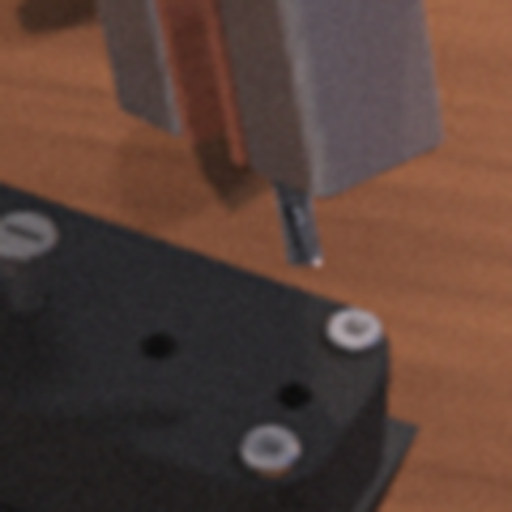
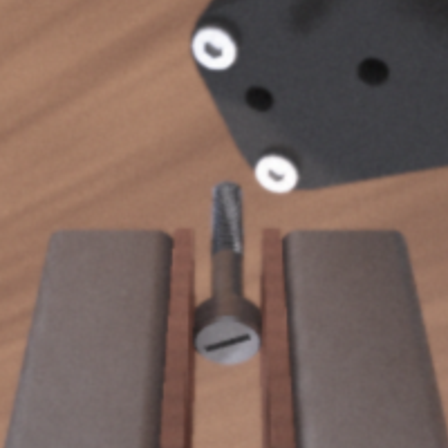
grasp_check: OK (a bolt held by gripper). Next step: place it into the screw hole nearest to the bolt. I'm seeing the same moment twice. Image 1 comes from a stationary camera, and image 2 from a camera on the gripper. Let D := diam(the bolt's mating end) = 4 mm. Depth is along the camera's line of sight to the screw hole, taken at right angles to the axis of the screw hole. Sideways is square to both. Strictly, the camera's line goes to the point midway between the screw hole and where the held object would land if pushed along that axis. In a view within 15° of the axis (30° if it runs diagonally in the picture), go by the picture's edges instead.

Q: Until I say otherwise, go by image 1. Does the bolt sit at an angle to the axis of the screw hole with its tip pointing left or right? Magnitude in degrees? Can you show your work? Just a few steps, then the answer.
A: Tip at x=304, y=259
10 mm back along its center line: x=289, y=179
If it were straight, that would be at x=308, y=190
The difference has a component of 18.9 px left
At about 9.29 px/mm, that's 18.9 / 9.29 = 2.0 mm
Its tail end leans asin(2.0 / 10) = 12° that way, so its tip points right
Answer: 12° right
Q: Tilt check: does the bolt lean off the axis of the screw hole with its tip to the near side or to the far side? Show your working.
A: Tip at x=304, y=259
10 mm back along its center line: x=289, y=179
If it were straight, that would be at x=308, y=190
The difference has a component of 14.4 px to the far side
At about 5.96 px/mm, that's 14.4 / 5.96 = 2.4 mm
Its tail end leans asin(2.4 / 10) = 14° that way, so its tip points to the near side
Answer: near side
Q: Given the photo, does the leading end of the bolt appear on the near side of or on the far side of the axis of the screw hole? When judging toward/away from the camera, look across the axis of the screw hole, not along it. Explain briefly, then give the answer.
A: Image 1: tip at x=304, y=259, screw hole at x=294, y=395
Image 2: tip at x=227, y=191, screw hole at x=259, y=99
Let g be the gap along the axis, d the offset away from image 1's camera, and s the offset to the right in image 1
s ≈ 0.5 mm
In image 1 it looks 15.0 mm out along the axis: 0.71 g + 0.7 d = 15.0
In image 2 it looks 2.1 mm across the axis (right is positive): 0.96 d - 0.29 s = 2.1
Solving: g = 18.8 mm, d = 2.3 mm
Answer: far side
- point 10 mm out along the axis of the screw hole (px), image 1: x=296, y=332
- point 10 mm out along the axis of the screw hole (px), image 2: x=237, y=138
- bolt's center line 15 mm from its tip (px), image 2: x=227, y=274
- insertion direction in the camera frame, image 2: [0.32, -0.60, 0.74]
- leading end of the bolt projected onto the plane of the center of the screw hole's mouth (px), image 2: x=269, y=111
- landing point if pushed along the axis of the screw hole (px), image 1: x=299, y=381
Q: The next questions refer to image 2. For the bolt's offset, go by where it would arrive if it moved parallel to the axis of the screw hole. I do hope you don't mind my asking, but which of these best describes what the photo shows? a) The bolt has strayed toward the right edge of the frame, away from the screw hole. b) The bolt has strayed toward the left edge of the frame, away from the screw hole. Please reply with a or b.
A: a
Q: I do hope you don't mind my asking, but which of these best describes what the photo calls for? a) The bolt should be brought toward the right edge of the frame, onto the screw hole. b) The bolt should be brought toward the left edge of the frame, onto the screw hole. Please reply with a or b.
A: b
